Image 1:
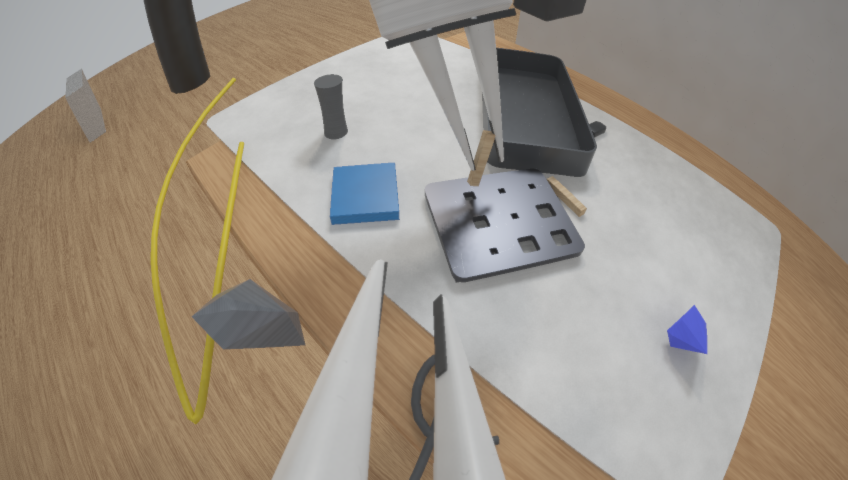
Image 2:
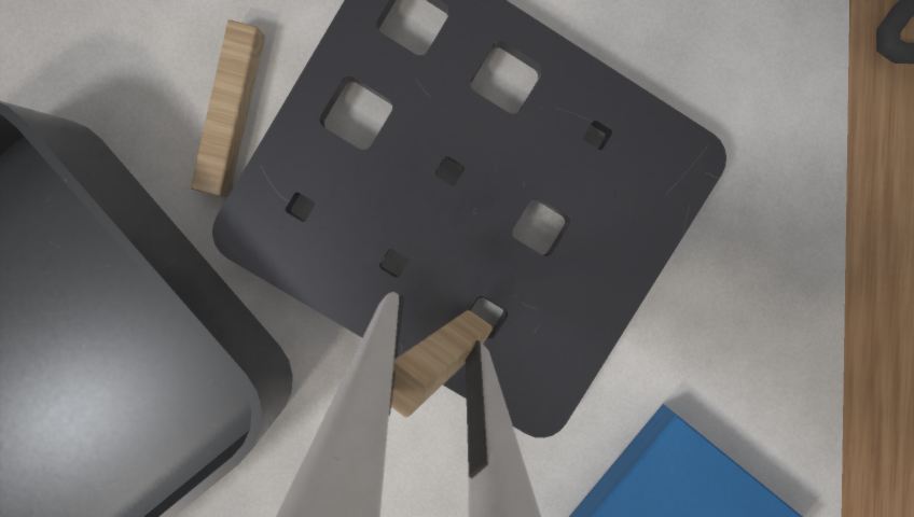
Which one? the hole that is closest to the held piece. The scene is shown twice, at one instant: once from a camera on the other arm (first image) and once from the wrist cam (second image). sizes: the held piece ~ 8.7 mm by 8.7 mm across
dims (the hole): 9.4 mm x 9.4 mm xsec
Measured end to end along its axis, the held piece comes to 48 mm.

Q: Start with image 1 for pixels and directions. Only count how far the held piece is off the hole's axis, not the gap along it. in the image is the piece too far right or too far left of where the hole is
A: too far right
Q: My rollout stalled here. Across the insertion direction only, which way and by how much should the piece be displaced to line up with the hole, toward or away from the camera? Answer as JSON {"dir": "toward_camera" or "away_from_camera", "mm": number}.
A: {"dir": "toward_camera", "mm": 4.6}
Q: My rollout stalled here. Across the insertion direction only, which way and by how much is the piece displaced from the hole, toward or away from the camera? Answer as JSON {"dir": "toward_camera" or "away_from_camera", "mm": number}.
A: {"dir": "away_from_camera", "mm": 4.6}
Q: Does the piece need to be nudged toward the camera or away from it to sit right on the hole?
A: Toward it
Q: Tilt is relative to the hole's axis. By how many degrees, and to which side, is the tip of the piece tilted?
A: 8.5° to the left
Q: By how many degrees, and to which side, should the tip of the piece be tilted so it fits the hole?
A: 8.5° to the right
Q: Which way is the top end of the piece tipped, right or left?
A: It's tipped right.
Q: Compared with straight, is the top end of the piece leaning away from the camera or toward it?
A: Away
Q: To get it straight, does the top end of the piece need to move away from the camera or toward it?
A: Toward
